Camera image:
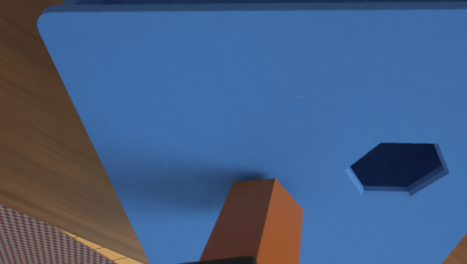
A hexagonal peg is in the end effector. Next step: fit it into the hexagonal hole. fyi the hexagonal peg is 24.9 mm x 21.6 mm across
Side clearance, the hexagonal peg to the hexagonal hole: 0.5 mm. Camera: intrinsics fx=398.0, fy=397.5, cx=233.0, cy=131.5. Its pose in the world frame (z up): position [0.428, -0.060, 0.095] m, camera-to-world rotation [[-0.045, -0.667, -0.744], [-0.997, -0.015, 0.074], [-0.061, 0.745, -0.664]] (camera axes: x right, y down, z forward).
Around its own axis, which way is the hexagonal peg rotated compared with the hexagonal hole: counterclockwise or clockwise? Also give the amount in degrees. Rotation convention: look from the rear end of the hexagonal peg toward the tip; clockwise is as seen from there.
13° counterclockwise

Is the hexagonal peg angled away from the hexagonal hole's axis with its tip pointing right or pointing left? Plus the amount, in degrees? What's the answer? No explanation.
2° right

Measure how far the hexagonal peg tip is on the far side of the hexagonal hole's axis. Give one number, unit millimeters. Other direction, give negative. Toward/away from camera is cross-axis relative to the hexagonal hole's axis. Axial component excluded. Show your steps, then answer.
Tip at (261, 210), hexagonal hole at (396, 171)
Gap along the axis ≈ 6.2 mm
Pushed straight in, it lands at (261, 193)
Its miss has a component of 10.7 px away from the camera
Scale that way ≈ 1.94 px/mm
Offset = 10.7 / 1.94 = 5.5 mm
=> 5.5

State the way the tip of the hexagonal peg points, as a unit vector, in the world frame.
[-0.47, -0.13, -0.88]

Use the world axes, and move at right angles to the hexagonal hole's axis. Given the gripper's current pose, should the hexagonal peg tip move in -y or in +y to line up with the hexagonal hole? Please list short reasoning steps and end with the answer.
Move right ≈ 39.0 mm, along [0.19, -0.98, 0.00]
Move away from the camera ≈ -5.5 mm, along [-0.98, -0.19, 0.00]
y: 39.0 × -0.98 + -5.5 × -0.19 = -37.2 mm
=> -y

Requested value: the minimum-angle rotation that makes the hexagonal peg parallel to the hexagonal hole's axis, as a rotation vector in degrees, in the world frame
[7, -28, 0]

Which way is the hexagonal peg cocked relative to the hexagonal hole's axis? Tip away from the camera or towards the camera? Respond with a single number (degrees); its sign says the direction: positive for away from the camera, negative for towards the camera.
29

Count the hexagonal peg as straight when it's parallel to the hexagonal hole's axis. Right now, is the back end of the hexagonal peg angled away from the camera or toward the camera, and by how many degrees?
Toward the camera, 29 degrees

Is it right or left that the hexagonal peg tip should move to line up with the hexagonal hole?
right

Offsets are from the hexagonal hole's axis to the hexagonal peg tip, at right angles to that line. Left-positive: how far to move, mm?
-39.0 mm

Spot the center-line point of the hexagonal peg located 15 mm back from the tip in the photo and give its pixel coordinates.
(253, 240)

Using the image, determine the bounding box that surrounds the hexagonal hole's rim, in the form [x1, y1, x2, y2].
[350, 145, 444, 194]

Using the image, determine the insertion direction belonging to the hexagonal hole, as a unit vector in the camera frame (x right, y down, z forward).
[0.06, -0.75, 0.66]

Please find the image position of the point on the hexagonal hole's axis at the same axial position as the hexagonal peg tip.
(401, 190)
